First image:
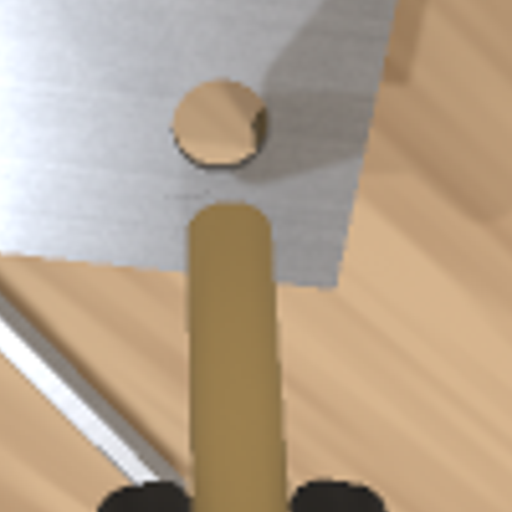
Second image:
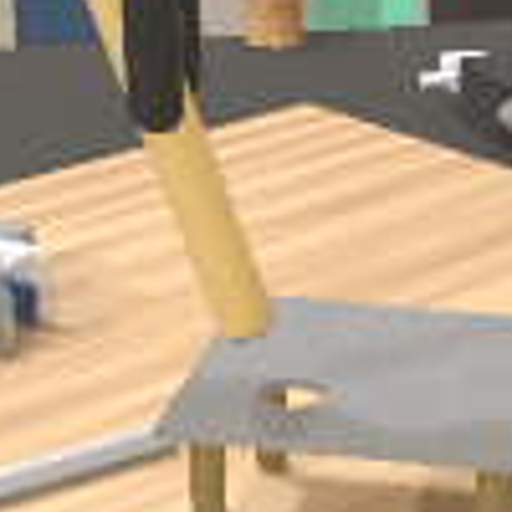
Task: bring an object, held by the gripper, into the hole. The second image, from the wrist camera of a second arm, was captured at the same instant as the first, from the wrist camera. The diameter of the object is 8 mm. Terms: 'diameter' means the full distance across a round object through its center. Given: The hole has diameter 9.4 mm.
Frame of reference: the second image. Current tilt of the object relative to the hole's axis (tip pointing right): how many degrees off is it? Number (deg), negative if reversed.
18
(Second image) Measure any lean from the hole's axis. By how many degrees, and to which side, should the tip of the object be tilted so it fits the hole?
18° to the left
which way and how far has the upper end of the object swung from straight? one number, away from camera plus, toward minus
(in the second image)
+3°
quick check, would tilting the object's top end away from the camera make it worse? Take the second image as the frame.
yes
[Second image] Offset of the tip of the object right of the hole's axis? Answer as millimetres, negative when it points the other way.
-5.8
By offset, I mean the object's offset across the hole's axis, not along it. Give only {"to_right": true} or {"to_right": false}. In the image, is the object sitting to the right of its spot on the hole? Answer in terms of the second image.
{"to_right": false}
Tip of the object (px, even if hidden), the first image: x=228, y=223
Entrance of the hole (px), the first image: x=221, y=127
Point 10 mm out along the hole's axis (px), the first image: x=225, y=169
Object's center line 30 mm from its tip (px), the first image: x=239, y=480
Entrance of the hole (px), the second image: x=293, y=392
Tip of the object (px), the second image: x=250, y=332
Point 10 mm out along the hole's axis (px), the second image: x=292, y=327
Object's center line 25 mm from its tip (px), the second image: x=185, y=166
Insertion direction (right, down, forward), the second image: [-0.02, 0.88, 0.47]
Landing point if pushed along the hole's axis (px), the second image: x=252, y=392
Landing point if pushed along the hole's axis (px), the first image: x=224, y=182
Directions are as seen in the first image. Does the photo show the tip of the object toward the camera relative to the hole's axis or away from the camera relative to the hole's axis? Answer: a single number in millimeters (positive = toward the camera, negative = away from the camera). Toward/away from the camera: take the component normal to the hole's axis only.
-5.8
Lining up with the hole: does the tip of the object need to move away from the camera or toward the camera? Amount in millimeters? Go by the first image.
Toward, 5.8 mm
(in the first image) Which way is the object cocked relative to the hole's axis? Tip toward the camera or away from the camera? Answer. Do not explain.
Toward
